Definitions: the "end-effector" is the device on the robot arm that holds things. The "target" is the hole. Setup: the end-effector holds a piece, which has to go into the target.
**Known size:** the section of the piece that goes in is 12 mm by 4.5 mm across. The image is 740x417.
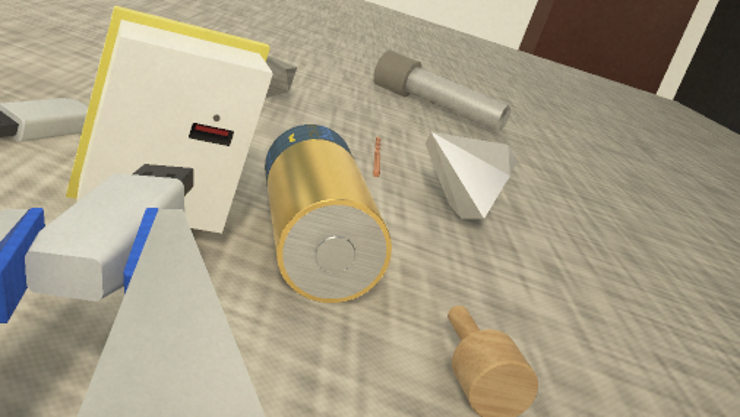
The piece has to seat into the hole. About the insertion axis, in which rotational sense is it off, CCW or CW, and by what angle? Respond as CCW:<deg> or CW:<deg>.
CCW:17.3
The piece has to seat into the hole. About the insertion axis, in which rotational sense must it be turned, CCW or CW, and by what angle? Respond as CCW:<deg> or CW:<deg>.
CW:17.3
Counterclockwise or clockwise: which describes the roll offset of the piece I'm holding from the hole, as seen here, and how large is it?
Counterclockwise, 17.3°.
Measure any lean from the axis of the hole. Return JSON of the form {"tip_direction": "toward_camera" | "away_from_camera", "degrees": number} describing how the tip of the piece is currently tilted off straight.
{"tip_direction": "away_from_camera", "degrees": 11.0}
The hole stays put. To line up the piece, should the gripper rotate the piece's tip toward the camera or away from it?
Rotate the tip 11.0° toward the camera.
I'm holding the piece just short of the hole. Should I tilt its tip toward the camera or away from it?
Toward the camera.
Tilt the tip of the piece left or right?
Left
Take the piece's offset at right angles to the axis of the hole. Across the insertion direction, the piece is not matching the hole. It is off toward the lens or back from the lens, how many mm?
Toward the lens, 8.5 mm.
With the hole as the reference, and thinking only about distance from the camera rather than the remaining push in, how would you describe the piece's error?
Closer to the camera than the target
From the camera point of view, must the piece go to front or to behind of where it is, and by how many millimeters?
To behind, 8.5 mm
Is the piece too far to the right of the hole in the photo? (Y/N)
N
